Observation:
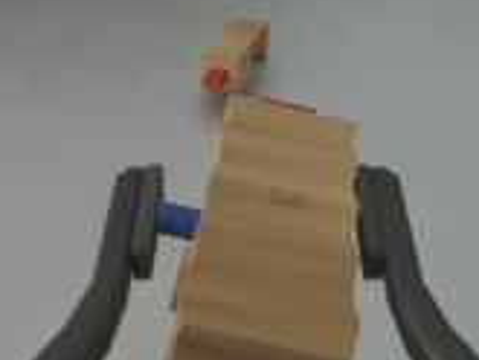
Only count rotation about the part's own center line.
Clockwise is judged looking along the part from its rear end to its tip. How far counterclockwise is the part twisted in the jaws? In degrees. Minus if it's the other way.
-12
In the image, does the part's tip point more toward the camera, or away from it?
Away
